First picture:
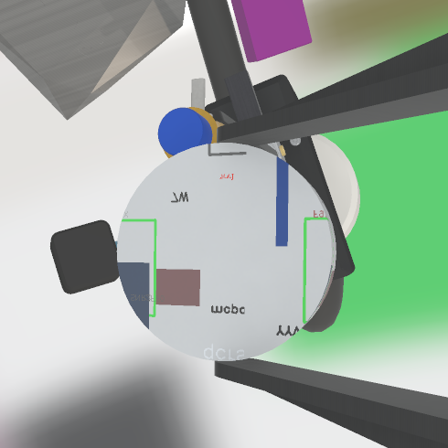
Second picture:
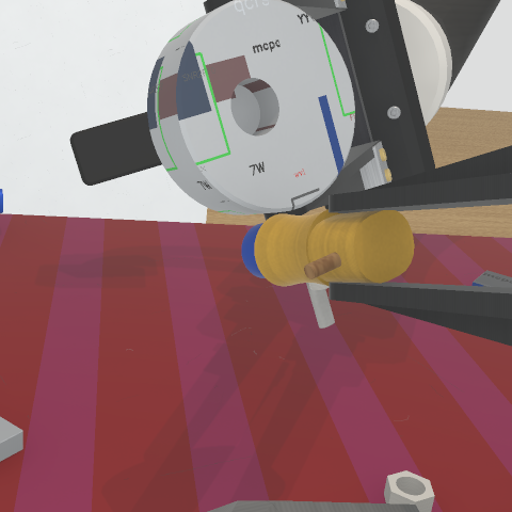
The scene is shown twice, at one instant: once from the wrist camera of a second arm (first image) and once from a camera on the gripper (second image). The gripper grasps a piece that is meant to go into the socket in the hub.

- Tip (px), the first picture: (180, 131)
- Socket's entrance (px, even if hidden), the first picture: (212, 254)
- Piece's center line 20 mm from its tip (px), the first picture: (201, 144)
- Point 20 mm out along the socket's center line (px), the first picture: (229, 254)
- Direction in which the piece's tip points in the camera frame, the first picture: [-0.38, 0.00, -0.93]
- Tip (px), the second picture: (263, 250)
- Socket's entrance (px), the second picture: (255, 106)
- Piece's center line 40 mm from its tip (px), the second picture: (384, 246)
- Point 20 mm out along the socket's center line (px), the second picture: (307, 91)
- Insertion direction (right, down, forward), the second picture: [-0.50, 0.00, 0.87]
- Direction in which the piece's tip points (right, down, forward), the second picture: [-0.52, 0.02, 0.85]
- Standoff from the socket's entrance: 0.4 mm
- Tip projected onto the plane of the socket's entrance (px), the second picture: (262, 250)
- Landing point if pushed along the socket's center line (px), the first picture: (179, 131)
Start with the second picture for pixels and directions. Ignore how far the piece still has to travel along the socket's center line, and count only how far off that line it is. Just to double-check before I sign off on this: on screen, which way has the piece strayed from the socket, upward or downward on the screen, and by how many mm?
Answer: Downward, 33.3 mm
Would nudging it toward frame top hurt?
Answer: No
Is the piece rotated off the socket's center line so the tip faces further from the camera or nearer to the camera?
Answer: Nearer
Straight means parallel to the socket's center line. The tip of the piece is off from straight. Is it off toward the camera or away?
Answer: toward
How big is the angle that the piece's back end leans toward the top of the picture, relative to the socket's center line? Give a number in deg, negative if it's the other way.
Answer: +1
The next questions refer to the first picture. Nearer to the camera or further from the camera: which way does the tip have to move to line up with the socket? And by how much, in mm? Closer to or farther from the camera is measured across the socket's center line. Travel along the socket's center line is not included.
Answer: Nearer, 19.0 mm
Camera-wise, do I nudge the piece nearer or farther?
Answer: nearer
